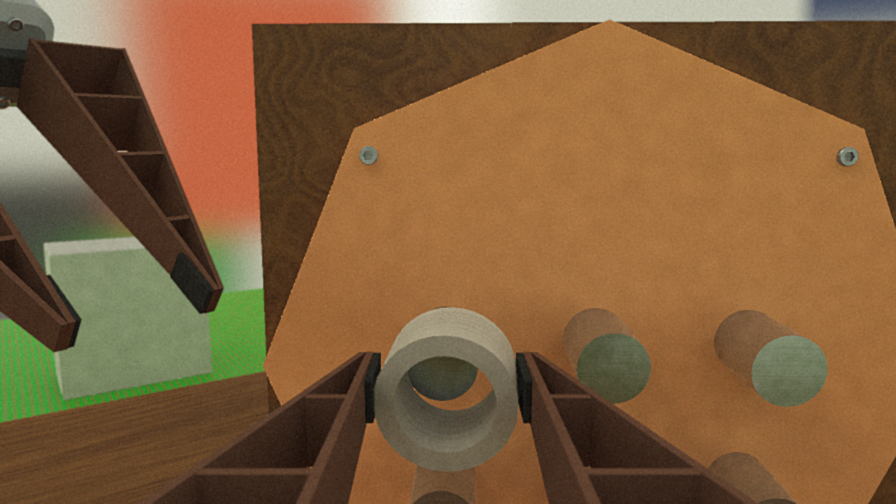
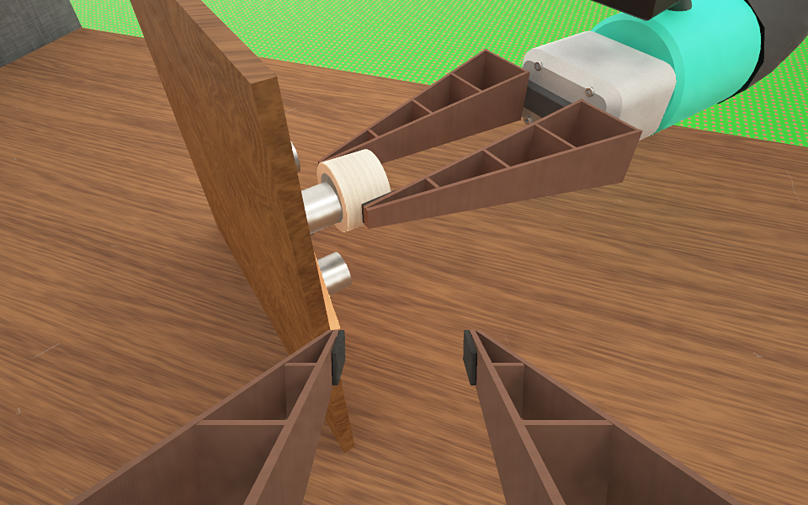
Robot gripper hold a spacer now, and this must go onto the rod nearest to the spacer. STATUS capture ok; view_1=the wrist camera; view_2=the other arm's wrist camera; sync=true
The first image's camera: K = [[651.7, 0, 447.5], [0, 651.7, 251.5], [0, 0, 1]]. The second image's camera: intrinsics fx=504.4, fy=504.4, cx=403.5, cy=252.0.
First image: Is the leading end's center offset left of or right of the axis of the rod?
Right
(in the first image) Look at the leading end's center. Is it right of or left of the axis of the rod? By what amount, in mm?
Right, 2.6 mm
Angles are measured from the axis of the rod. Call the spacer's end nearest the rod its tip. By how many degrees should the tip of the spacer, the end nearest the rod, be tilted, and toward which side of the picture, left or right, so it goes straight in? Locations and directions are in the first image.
2° to the left
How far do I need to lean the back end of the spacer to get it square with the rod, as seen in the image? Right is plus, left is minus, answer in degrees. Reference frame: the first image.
2°
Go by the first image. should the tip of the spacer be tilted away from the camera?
yes
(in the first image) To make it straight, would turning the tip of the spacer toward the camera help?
No
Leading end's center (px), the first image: x=451, y=368
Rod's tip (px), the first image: x=441, y=366
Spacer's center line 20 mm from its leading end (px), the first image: x=445, y=404
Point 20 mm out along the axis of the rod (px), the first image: x=436, y=397
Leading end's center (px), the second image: x=331, y=198
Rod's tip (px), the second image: x=332, y=201
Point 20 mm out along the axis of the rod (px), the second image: x=374, y=185
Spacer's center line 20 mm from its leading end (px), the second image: x=374, y=184
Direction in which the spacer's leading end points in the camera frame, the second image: [-0.86, 0.34, -0.37]
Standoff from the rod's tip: 1.0 mm
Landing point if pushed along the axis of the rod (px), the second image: x=329, y=198
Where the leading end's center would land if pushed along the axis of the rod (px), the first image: x=452, y=367
